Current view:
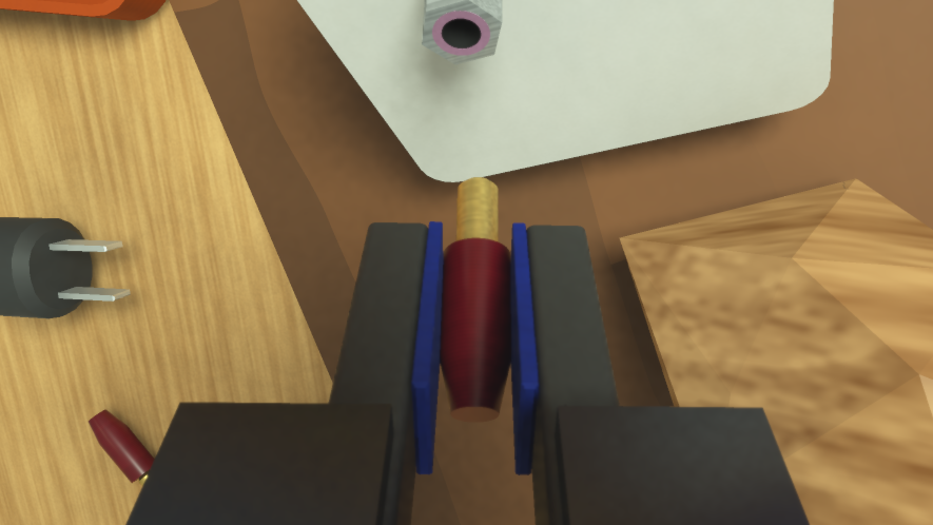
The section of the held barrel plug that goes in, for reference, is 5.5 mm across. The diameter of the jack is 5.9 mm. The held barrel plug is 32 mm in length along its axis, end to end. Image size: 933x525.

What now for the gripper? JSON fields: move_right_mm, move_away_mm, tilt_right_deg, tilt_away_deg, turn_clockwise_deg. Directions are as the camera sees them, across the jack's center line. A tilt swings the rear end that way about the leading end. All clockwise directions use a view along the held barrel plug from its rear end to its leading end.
{"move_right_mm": -2.8, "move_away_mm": -1.9, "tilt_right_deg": 0, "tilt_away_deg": 0, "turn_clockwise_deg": 0}
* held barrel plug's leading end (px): (477,185)
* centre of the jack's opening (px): (461,33)
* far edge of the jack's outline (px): (461,48)
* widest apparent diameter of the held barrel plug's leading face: 28 px
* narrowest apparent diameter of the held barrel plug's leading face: 17 px
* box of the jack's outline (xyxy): [441, 18, 481, 48]
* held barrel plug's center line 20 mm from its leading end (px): (476,318)
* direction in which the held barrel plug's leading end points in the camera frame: [0.00, -0.89, 0.45]
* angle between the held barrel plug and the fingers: 25 degrees
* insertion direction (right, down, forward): [0.00, -0.89, 0.45]
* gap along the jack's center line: 25.9 mm
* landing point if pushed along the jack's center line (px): (479,44)
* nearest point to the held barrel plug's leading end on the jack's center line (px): (457,176)
